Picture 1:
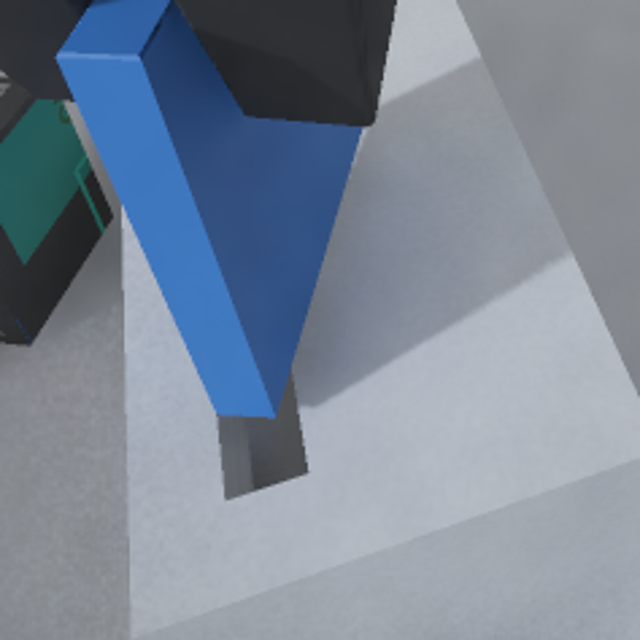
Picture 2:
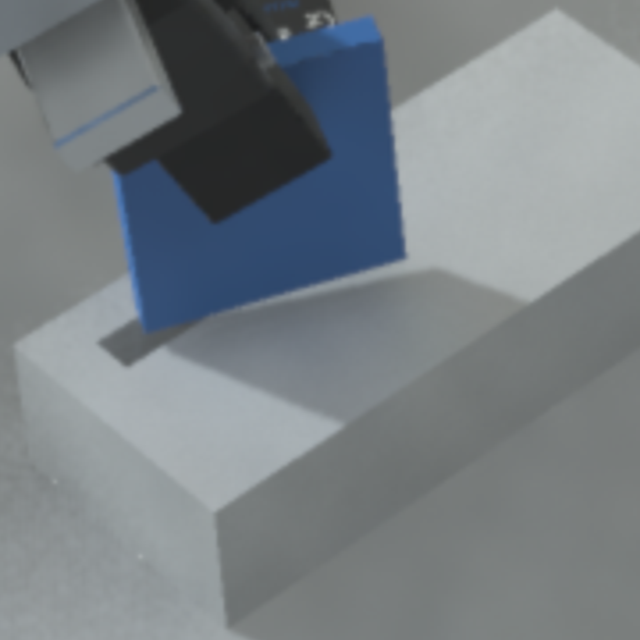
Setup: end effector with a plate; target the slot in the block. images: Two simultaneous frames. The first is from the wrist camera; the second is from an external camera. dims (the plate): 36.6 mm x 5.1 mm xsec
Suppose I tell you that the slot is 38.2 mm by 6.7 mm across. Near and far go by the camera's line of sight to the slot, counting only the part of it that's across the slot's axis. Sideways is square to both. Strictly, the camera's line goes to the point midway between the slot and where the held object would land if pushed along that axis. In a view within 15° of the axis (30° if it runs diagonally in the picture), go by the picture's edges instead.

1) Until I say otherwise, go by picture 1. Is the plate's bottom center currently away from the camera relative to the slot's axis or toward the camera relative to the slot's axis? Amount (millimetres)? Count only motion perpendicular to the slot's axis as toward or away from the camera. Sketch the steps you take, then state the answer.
Picture 1: bottom at x=303, y=242, slot at x=243, y=305
Picture 2: bottom at x=272, y=284, slot at x=222, y=285
Let g be the gap along the axis, d the offset away from picture 1's camera, and s the offset to the right in picture 1
s ≈ 6.9 mm
In picture 1 it looks 3.5 mm out along the axis: 0.65 g + 0.76 d - 0.04 s = 3.5
In picture 2 it looks 6.6 mm across the axis (right is positive): 0.75 d + 0.66 s = 6.6
Solving: g = 2.6 mm, d = 2.7 mm
Answer: Away, 2.7 mm

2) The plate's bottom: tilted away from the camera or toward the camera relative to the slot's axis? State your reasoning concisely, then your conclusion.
If it were straight, the plate would be seen about 42° from end-on
It's seen about 40° from end-on
Its rear end leans 42 - 40 = 2° toward the camera, so its bottom points away from the camera
Answer: Away

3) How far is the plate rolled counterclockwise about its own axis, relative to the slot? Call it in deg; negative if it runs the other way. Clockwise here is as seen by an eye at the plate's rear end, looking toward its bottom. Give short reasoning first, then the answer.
Across its bottom, its midline runs from x=277, y=241 to x=328, y=244
Matched to the slot, that would run from x=276, y=250 to x=329, y=235
So it's rolled about 23° clockwise
Answer: -23
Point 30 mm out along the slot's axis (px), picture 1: x=158, y=64
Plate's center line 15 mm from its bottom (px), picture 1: x=273, y=136
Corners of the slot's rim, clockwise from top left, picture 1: x=193, y=177, x=256, y=161, x=309, y=473, x=225, y=501
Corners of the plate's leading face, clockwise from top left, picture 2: x=135, y=309, x=395, y=235, x=407, y=260, x=146, y=335
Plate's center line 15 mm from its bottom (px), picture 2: x=261, y=206
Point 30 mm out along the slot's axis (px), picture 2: x=205, y=122
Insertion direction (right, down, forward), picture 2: [-0.01, 0.73, 0.69]
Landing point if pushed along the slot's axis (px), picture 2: x=273, y=297
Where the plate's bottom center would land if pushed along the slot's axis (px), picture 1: x=307, y=259

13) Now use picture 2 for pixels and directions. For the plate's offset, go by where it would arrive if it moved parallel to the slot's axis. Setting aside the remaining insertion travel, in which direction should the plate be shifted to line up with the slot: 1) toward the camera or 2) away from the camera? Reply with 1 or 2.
2

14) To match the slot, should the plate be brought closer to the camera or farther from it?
Farther
